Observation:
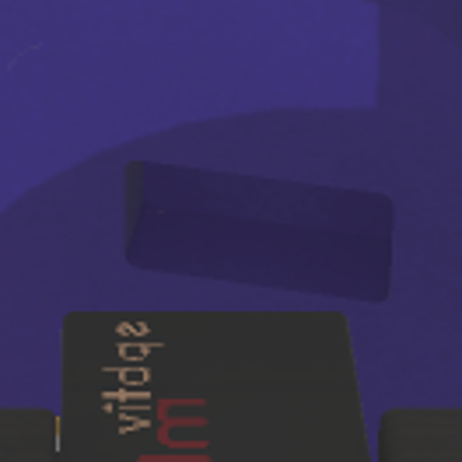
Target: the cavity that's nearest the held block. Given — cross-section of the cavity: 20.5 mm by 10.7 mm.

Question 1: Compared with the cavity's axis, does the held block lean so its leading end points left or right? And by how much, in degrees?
Left, 11.1°
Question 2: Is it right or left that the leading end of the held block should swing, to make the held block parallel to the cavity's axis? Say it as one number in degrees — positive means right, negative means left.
11.1
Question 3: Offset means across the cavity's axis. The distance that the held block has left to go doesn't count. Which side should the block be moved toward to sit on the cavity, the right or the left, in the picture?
right
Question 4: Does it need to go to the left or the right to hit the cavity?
right
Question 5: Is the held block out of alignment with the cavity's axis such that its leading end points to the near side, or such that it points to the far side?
Far side
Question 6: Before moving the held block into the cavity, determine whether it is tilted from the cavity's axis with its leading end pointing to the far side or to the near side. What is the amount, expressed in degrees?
Far side, 10.5°
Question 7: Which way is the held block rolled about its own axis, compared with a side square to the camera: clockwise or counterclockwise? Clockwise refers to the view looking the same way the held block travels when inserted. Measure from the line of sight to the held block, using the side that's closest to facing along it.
Clockwise
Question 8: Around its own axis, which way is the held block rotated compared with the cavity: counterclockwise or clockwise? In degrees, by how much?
0.0°
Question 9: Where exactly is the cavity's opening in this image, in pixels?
[256, 231]
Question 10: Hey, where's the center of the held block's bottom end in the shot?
[203, 364]
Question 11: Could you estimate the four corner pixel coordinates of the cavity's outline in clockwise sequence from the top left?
[123, 158], [394, 195], [389, 304], [124, 266]
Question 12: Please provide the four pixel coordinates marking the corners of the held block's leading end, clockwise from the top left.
[74, 314], [334, 314], [330, 414], [75, 414]
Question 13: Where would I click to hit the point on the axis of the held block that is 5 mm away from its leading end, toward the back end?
[206, 409]
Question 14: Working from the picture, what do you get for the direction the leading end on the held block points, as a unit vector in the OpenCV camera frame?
[0.00, -0.32, 0.95]
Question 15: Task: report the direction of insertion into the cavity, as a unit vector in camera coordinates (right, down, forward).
[0.22, -0.45, 0.87]
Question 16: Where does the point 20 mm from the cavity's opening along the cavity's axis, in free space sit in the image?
[209, 426]
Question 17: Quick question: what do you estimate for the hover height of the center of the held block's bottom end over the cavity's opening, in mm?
15 mm
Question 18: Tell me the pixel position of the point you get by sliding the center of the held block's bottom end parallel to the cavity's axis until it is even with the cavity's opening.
[239, 223]
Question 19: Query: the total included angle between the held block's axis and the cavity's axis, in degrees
15.3°
